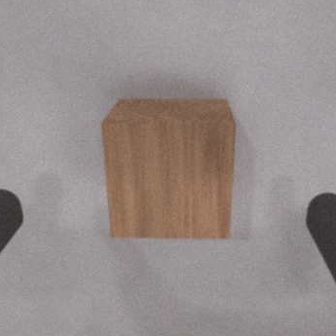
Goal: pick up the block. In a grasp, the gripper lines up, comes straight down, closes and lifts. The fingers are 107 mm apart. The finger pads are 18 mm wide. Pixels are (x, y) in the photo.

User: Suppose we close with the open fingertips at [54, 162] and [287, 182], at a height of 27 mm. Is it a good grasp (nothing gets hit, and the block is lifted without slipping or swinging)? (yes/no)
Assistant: yes
